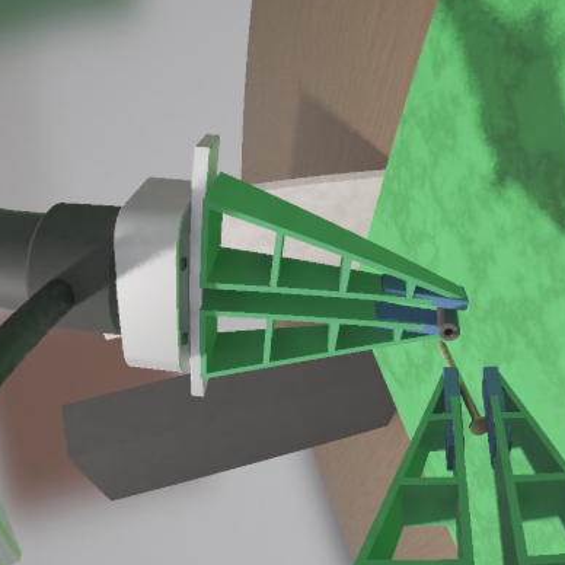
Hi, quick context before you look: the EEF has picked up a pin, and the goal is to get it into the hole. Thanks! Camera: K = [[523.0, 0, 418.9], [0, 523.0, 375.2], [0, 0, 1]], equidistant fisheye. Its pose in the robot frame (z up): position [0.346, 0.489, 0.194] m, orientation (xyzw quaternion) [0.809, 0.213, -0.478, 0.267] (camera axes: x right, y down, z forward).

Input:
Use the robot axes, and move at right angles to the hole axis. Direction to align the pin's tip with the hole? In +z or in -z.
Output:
-z

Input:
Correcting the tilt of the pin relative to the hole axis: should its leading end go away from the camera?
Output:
no

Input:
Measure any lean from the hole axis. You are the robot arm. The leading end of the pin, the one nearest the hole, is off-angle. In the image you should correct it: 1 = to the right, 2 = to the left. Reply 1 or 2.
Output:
1

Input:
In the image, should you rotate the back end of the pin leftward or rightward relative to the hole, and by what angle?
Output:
Leftward, 12°

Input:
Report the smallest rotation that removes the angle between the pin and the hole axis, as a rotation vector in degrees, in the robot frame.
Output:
[3, -10, -6]

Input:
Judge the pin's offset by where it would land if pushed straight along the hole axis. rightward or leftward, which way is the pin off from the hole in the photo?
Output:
leftward

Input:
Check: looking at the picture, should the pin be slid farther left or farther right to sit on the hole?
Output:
Farther right

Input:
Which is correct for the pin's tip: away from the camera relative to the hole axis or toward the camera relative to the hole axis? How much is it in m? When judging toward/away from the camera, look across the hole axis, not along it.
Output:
away, 0.002 m
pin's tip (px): (439, 339)
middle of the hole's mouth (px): (449, 332)
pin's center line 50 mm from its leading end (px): (474, 414)
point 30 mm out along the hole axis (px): (453, 381)
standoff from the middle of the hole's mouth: 0.002 m
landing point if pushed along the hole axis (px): (439, 336)
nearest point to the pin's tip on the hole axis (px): (449, 335)
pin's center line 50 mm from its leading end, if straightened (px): (444, 429)
